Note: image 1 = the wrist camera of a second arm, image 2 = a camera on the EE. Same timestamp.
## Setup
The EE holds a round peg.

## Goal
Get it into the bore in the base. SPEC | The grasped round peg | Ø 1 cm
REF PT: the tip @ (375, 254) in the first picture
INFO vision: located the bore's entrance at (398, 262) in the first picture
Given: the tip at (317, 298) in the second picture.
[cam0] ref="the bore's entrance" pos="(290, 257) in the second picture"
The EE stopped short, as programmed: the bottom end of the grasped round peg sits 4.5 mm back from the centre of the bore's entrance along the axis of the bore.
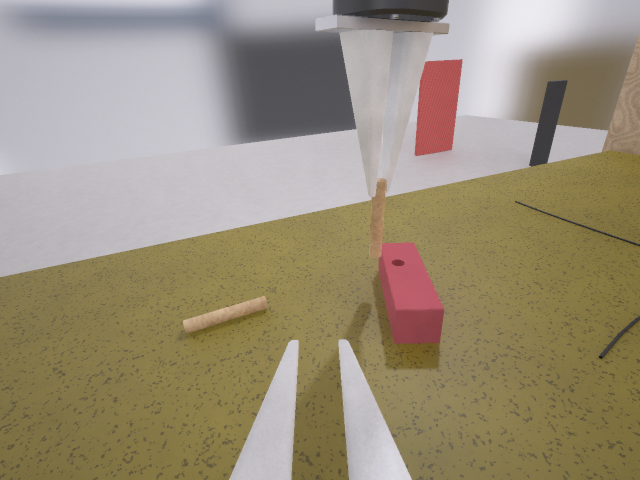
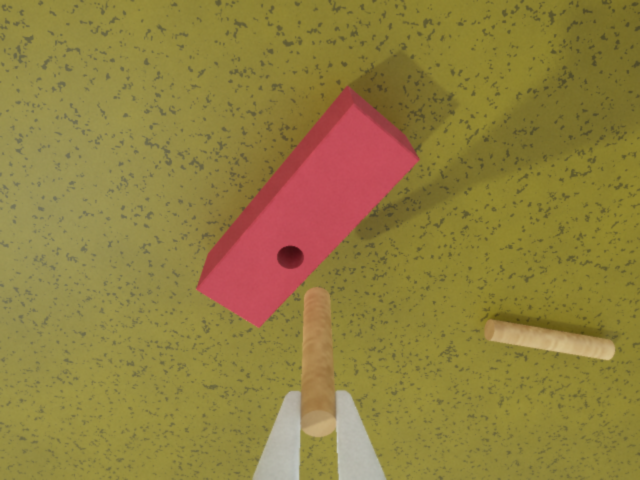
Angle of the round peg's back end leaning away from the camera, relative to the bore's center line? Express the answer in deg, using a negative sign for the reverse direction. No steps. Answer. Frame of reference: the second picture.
-1.8
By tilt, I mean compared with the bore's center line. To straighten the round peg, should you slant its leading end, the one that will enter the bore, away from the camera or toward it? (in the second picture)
toward
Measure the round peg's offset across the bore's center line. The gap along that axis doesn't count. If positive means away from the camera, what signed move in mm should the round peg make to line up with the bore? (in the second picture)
-15.5 mm
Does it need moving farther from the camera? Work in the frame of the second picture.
No.
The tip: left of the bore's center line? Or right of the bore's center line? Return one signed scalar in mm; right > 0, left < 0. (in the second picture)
10.1
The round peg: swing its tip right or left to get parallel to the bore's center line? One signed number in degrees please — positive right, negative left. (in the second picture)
-1.0
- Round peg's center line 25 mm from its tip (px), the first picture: (376, 226)
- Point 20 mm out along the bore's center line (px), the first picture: (399, 240)
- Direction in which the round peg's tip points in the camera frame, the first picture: [0.03, 0.89, 0.46]
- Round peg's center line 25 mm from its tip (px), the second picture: (317, 339)
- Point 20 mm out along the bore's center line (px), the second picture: (289, 287)
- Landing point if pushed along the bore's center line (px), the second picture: (316, 291)
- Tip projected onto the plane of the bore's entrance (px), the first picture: (374, 259)
